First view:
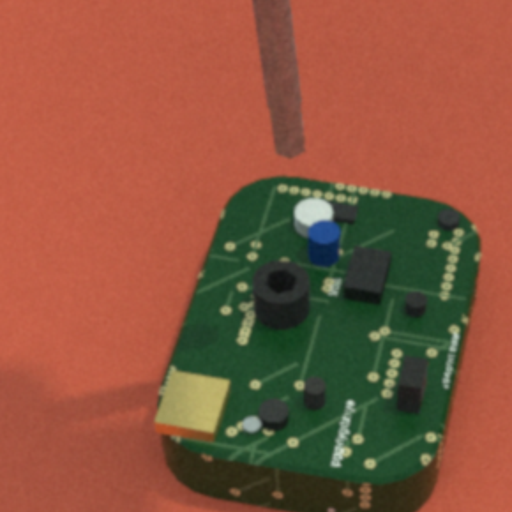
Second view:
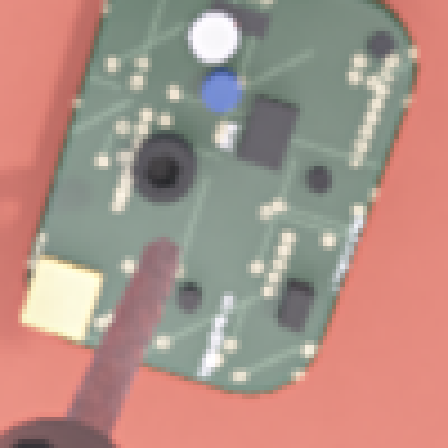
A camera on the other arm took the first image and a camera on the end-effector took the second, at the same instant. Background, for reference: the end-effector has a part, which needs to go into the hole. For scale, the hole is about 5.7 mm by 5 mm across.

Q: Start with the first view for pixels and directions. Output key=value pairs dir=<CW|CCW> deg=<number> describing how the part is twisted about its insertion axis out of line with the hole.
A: dir=CCW deg=14
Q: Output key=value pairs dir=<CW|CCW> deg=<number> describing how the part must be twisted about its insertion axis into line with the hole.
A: dir=CW deg=14
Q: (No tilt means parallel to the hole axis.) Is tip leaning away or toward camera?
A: away
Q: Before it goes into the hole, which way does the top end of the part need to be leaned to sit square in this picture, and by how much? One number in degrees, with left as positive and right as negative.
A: -4°
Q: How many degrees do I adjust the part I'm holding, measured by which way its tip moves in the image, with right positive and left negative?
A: -4°
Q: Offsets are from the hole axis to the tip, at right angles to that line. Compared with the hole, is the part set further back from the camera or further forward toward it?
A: Further forward
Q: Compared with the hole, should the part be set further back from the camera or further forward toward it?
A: Further back
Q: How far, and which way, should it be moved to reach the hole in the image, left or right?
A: 1.9 mm left
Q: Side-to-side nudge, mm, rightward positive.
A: -1.9 mm
